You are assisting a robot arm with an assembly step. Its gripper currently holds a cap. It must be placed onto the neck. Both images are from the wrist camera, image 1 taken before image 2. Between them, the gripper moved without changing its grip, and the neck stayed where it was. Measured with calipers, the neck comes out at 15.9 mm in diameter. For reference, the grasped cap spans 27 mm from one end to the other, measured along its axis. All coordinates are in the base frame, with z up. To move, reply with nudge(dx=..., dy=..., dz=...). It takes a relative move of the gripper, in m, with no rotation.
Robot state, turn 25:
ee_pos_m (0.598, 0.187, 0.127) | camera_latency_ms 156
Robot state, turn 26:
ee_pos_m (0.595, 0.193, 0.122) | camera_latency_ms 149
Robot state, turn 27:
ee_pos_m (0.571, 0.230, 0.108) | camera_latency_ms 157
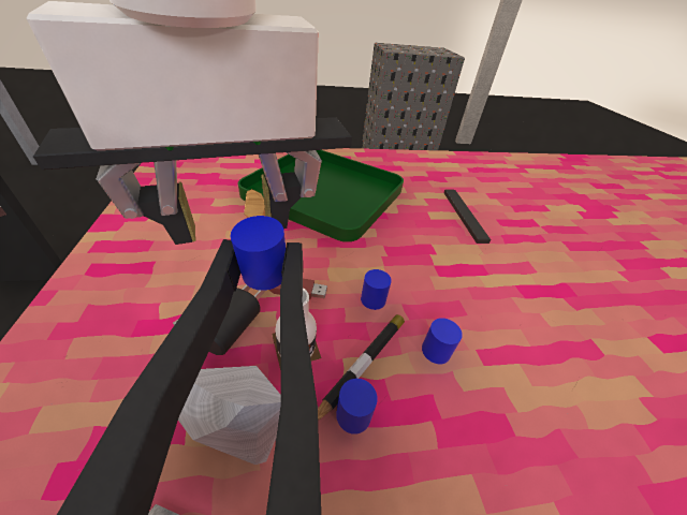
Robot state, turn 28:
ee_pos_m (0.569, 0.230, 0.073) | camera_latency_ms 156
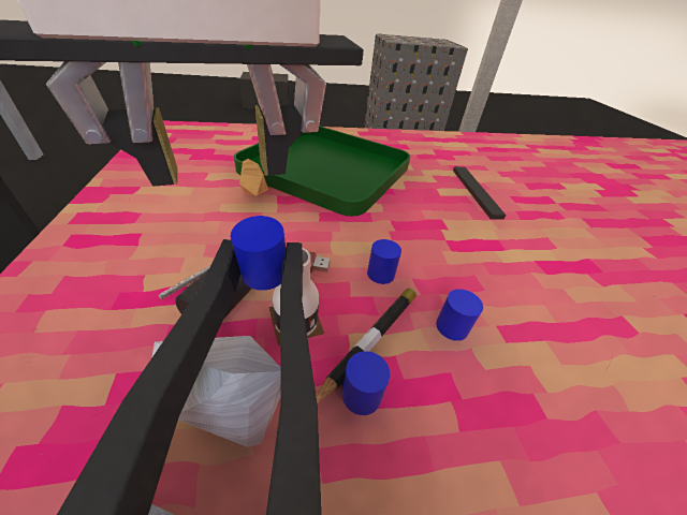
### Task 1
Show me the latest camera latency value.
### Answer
156 ms

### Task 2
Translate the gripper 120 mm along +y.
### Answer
nudge(dx=0.000, dy=0.120, dz=0.000)

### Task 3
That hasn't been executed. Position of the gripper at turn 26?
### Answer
(0.595, 0.193, 0.122)
